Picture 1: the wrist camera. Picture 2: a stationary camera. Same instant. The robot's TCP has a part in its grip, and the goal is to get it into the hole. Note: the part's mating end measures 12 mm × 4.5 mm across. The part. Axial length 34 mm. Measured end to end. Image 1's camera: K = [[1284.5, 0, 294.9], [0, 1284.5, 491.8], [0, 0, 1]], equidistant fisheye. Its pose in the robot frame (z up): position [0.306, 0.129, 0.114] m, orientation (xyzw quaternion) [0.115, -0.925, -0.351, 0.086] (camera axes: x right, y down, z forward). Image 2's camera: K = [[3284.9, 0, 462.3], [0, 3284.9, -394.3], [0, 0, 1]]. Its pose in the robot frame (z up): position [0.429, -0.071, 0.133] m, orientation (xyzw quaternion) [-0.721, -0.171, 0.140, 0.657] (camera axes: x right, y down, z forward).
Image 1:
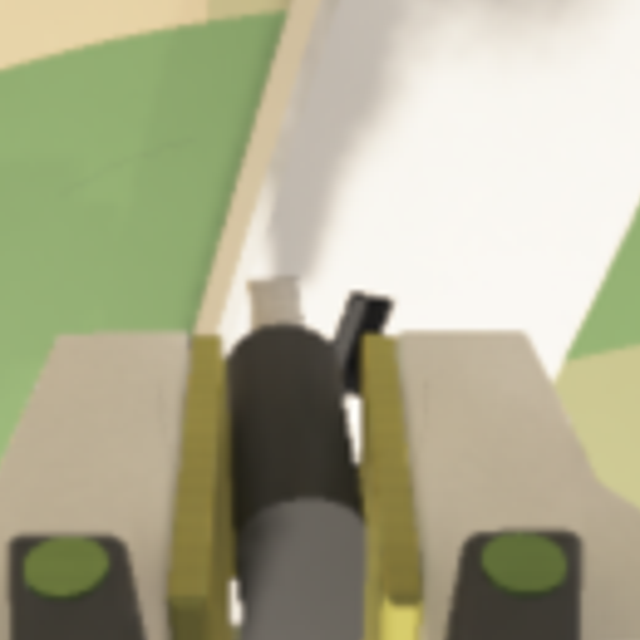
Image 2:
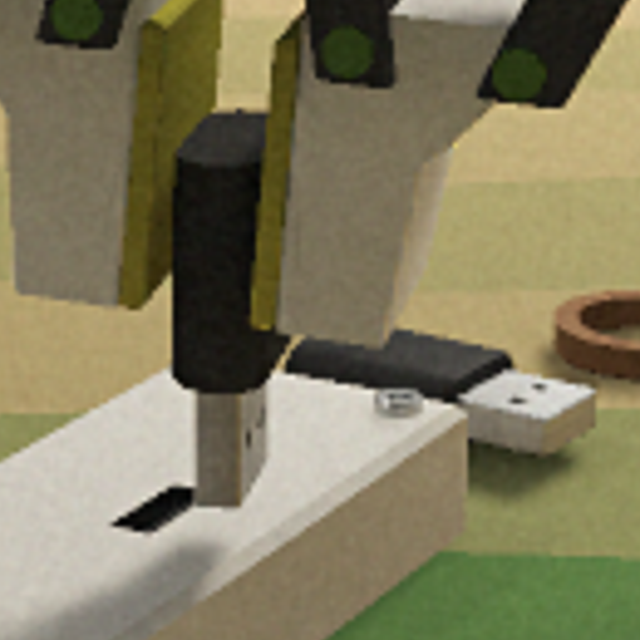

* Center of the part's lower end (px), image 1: (273, 333)
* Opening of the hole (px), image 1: (354, 345)
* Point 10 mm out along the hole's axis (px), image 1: (367, 410)
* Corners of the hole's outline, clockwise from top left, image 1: (350, 288), (398, 298), (359, 399), (313, 390)
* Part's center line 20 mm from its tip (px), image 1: (289, 471)
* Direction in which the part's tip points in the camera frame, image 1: [-0.07, -0.63, 0.77]
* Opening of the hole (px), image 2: (162, 508)
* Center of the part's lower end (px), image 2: (231, 482)
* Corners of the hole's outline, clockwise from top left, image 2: (107, 525), (173, 484), (215, 492), (151, 534)
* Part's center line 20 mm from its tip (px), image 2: (233, 279)
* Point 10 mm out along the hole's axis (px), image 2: (164, 408)
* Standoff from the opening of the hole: 5.3 mm
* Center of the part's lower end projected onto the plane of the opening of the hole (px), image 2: (230, 537)
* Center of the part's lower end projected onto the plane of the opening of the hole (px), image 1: (269, 300)
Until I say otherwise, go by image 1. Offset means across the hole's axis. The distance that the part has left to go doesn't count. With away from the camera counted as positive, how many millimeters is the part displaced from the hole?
-6.6 mm
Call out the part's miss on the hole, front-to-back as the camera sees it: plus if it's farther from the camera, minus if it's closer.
-6.6 mm
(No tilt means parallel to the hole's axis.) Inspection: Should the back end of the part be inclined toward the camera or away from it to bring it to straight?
The back end should be inclined 3° away from the camera.
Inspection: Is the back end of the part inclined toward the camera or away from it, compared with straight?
The back end is inclined 3° toward the camera.
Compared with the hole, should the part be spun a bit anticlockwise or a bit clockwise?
clockwise
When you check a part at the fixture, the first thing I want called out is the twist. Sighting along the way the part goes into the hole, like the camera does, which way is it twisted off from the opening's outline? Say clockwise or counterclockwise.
counterclockwise
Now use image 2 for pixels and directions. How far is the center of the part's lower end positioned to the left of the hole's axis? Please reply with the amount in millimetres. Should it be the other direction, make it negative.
-6.5
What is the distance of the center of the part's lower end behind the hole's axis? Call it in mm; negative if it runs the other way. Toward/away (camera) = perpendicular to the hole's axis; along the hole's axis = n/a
-7.4
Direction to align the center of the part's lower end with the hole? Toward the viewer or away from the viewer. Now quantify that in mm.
Away, 7.4 mm
